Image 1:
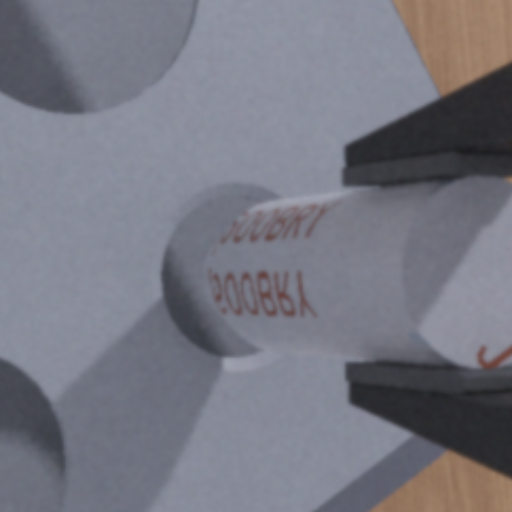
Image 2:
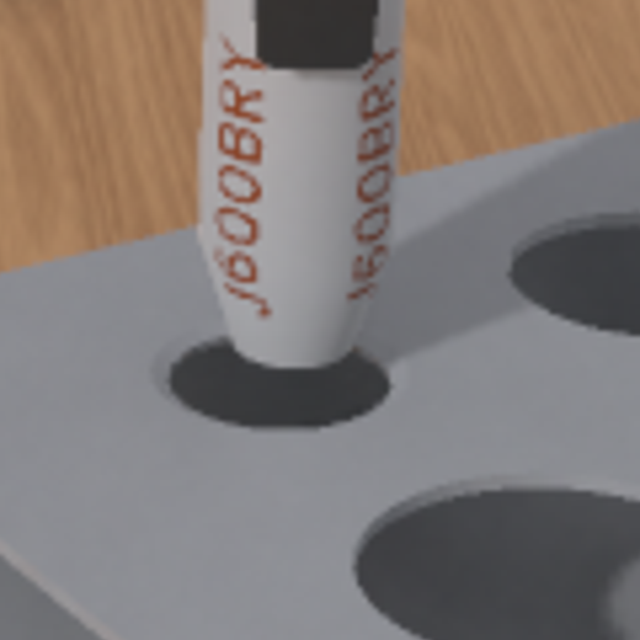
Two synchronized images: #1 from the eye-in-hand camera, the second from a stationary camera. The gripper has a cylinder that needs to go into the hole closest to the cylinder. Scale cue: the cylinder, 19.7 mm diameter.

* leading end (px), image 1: (242, 277)
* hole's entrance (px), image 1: (238, 276)
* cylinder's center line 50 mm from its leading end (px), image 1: (456, 272)
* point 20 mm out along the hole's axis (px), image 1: (309, 275)
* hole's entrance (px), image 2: (280, 372)
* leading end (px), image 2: (292, 341)
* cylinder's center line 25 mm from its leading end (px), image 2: (301, 116)
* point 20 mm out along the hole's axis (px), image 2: (287, 193)
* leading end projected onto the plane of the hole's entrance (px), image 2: (291, 372)
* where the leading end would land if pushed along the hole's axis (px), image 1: (230, 277)
